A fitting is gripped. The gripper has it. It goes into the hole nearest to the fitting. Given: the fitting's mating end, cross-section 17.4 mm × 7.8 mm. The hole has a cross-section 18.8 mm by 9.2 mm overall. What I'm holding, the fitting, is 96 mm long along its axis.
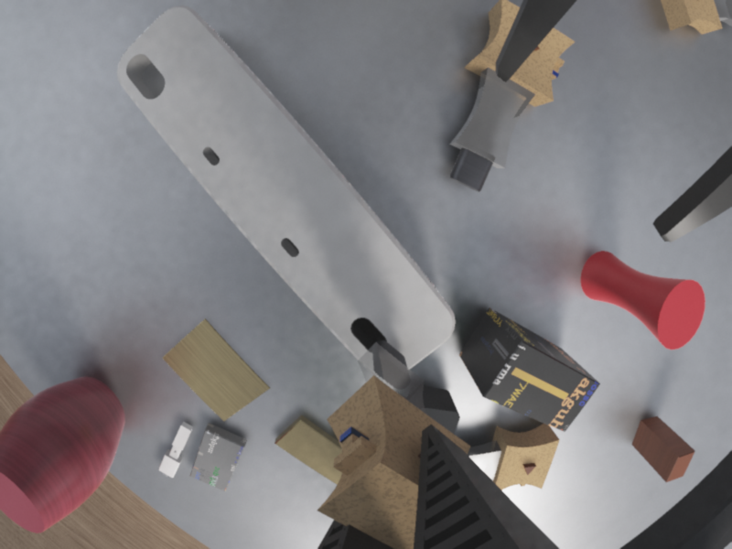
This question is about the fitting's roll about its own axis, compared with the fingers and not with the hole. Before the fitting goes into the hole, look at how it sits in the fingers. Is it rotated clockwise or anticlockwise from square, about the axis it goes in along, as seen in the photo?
It's rotated anticlockwise from square.

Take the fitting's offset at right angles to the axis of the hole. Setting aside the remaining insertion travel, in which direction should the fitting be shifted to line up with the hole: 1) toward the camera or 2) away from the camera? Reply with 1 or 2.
1

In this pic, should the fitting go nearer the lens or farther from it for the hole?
Nearer

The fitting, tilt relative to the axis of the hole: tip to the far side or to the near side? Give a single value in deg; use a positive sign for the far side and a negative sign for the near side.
-1

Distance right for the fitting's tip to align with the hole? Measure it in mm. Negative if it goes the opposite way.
-7

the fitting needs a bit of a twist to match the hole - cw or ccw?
cw

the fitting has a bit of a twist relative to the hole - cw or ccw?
ccw

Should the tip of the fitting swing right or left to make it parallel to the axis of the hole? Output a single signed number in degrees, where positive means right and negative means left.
-1

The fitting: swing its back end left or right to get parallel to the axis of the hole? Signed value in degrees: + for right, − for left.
1

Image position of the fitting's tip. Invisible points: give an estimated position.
[388, 353]

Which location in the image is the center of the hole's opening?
[369, 335]

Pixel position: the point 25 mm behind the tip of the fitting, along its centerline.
[393, 382]

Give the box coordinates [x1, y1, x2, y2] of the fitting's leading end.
[373, 340, 404, 366]

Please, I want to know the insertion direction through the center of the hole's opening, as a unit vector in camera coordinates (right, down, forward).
[-0.03, -0.24, 0.97]

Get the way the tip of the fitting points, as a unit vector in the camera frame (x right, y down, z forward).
[-0.02, -0.27, 0.96]

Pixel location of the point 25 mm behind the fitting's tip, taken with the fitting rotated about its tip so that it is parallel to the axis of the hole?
[394, 381]

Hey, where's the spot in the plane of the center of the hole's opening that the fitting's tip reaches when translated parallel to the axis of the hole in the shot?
[388, 350]
